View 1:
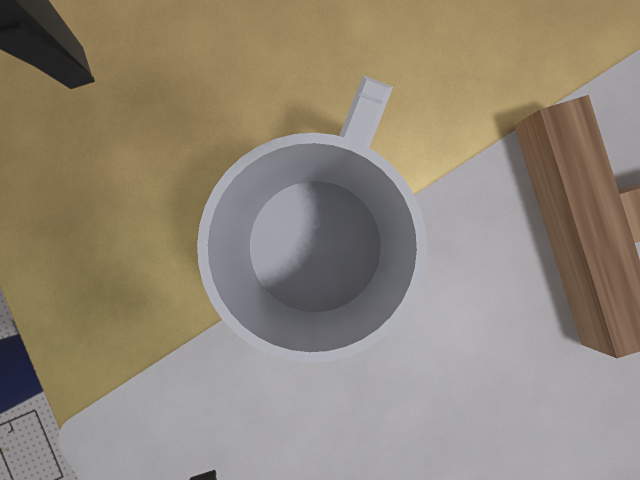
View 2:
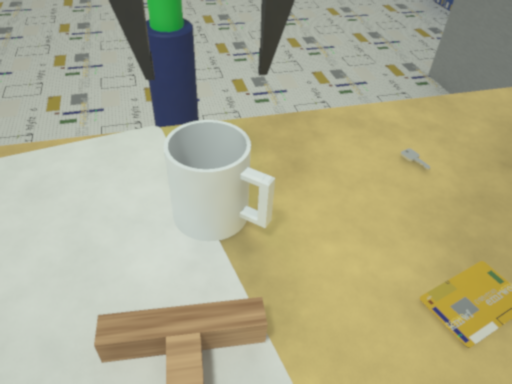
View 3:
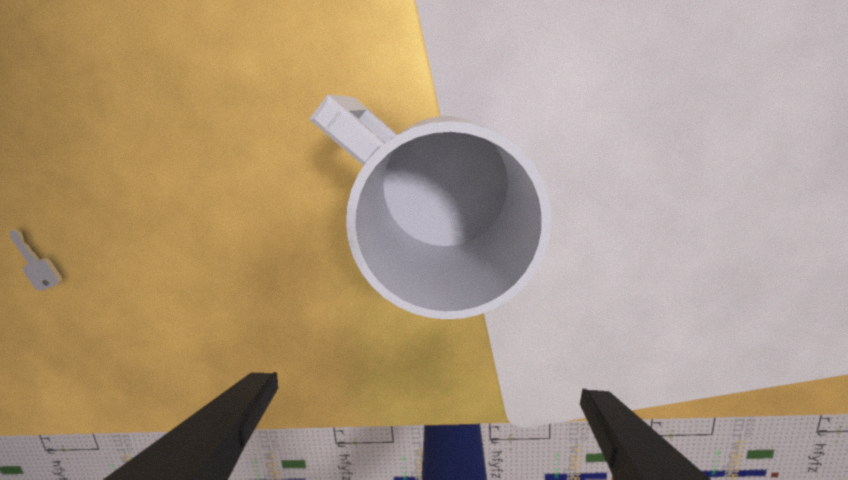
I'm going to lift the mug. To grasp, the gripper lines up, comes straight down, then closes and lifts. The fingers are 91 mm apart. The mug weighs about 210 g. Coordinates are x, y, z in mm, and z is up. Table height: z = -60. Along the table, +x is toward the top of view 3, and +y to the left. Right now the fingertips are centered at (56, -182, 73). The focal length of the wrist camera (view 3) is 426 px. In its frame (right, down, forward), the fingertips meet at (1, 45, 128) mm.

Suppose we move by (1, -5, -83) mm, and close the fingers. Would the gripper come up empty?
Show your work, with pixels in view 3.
Open fingertips: (350, 274) and (537, 283)
Their height above the table: 50 mm
Way in: clear.
The fingers overlap it by 38 mm from their tips.
They meet a corner or a slope.
That's too steep for friction to hold.
Answer: Yes

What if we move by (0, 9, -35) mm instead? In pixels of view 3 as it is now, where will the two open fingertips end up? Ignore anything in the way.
(287, 322) and (525, 334)

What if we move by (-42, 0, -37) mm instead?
(320, 410) and (540, 422)

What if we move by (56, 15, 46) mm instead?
(52, 253) and (616, 279)

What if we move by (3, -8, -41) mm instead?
(334, 309) and (567, 321)

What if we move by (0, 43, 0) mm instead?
(140, 376) and (437, 392)

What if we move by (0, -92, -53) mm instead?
(542, 307) and (767, 317)

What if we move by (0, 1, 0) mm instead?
(274, 379) and (576, 395)

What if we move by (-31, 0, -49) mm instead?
(326, 370) and (536, 381)
